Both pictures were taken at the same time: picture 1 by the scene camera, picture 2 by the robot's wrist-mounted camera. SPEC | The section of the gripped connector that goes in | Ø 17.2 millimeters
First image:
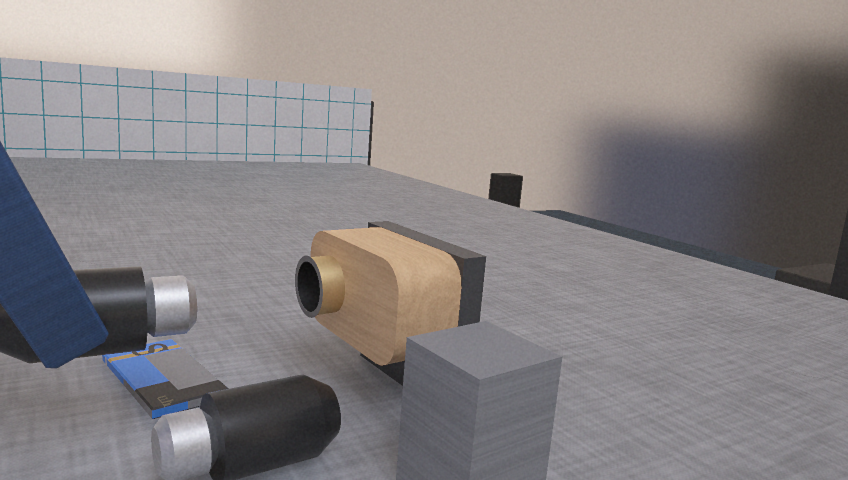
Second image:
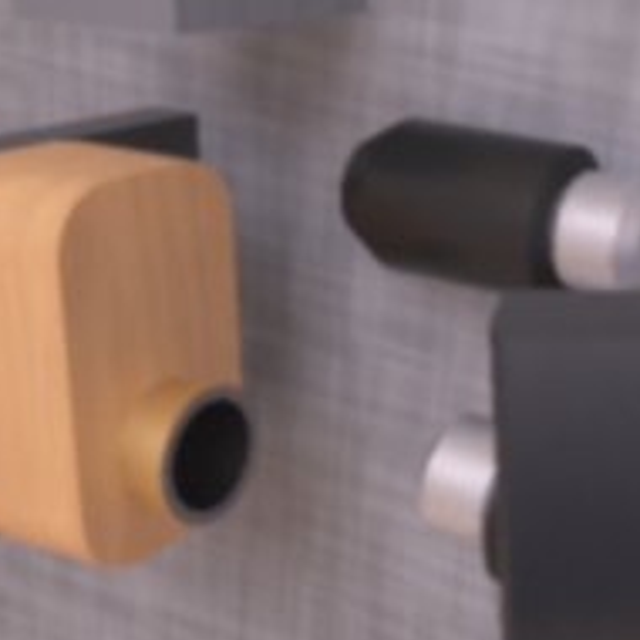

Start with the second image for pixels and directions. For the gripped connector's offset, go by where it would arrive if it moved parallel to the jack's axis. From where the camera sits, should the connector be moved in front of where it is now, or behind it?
behind
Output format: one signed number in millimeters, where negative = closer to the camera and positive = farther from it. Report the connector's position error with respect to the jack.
-6
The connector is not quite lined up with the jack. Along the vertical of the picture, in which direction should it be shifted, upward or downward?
Downward
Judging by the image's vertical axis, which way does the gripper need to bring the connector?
Down
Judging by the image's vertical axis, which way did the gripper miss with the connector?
Up
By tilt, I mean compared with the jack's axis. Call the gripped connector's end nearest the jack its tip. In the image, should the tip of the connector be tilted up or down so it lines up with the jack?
down
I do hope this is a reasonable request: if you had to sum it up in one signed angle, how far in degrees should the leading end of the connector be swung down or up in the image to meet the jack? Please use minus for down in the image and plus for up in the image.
-5.3°
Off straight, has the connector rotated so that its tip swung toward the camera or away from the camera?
Toward the camera
